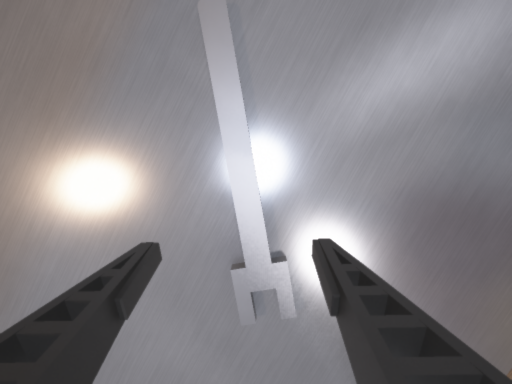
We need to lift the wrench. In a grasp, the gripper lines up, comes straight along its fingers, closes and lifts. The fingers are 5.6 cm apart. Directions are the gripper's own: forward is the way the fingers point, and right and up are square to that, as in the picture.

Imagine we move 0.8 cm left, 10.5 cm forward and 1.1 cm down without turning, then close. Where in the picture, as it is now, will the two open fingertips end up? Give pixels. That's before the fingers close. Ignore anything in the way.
[201, 185] and [274, 183]

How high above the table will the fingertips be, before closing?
0.4 cm

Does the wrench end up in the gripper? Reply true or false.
true

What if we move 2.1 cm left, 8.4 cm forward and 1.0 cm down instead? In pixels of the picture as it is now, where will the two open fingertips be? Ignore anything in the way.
[175, 193] and [256, 191]

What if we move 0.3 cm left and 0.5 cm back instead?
[147, 258] and [304, 254]

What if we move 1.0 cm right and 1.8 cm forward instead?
[198, 225] and [326, 222]
